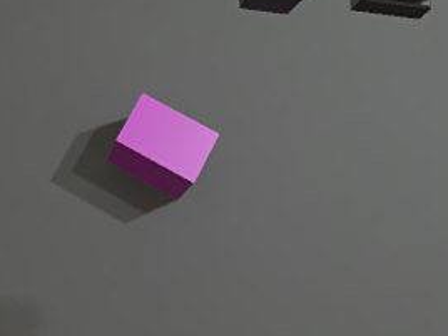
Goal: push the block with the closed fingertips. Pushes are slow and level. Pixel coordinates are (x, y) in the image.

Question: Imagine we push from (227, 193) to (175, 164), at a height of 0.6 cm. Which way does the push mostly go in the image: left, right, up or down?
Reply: left

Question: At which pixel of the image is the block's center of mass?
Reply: (160, 147)

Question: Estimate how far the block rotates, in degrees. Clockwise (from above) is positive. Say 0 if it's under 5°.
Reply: 0
